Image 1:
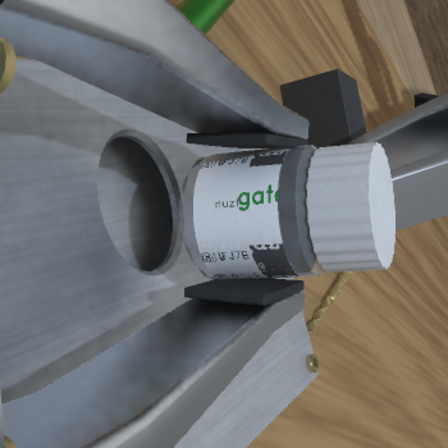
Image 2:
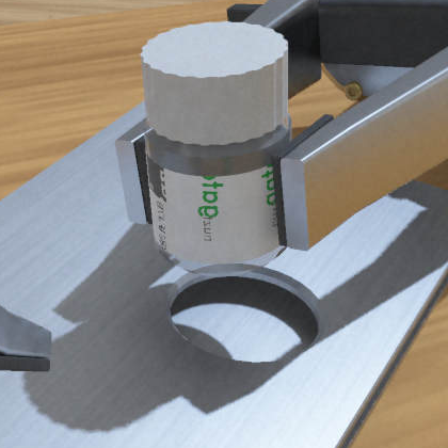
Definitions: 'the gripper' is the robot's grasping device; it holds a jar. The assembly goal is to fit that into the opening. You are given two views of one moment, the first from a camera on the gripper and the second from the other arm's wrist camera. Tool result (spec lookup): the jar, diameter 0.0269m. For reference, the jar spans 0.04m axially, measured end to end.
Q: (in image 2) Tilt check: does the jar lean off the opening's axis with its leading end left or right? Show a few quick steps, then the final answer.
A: Leading end at (223, 244)
30 mm back along its center line: (216, 101)
If it were straight, that would be at (242, 103)
The difference has a component of 26.1 px left
At about 5.58 px/mm, that's 26.1 / 5.58 = 4.7 mm
Its rear end leans asin(4.7 / 30) = 9° that way, so its leading end points right
Final answer: Right
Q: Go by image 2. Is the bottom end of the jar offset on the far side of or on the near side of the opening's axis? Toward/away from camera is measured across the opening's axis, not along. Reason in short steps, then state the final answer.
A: Image 2: leading end at (223, 244), opening at (245, 309)
Image 1: leading end at (204, 217), opening at (144, 201)
Let g be the gap along the axis, d the offset away from image 2's camera, and s the offset to the right in image 2
s ≈ -6.5 mm
In image 2 it looks 12.0 mm out along the axis: 0.81 g + 0.59 d + 0.01 s = 12.0
In image 1 it looks 11.8 mm out along the axis: 0.83 g - 0.52 d - 0.18 s = 11.8
Solving: g = 13.8 mm, d = 1.5 mm
Final answer: Far side
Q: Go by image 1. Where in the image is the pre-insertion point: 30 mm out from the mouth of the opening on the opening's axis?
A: (261, 171)
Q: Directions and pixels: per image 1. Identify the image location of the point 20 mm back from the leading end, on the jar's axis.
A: (290, 212)
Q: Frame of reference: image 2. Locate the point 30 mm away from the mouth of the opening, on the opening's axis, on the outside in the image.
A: (266, 181)
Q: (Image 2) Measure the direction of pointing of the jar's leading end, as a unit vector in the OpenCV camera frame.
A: [0.06, 0.77, 0.63]
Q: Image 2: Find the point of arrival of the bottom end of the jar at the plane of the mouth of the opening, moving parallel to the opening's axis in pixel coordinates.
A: (215, 300)
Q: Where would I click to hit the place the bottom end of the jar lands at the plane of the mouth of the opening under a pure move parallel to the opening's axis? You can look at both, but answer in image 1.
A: (153, 230)
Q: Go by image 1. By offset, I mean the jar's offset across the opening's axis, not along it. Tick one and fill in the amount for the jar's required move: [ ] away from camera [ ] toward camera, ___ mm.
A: Toward camera, 0.8 mm
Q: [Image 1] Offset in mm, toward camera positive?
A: -0.8 mm
